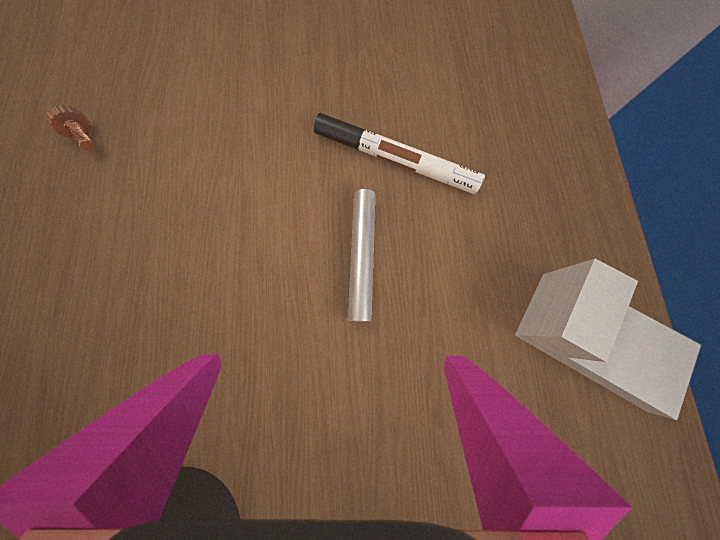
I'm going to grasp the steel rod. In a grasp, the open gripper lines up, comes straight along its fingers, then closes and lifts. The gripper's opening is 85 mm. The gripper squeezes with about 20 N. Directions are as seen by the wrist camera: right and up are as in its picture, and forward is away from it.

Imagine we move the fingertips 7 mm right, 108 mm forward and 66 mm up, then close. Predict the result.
It's held firmly, and lifts cleanly.

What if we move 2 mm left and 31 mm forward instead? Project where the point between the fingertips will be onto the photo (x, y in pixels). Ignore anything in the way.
(334, 339)

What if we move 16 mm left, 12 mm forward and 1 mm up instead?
(298, 348)

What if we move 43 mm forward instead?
(340, 333)

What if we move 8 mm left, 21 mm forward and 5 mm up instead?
(319, 334)

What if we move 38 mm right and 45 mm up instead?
(433, 240)

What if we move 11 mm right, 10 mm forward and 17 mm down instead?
(362, 393)

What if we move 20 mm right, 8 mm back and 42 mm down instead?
(387, 487)
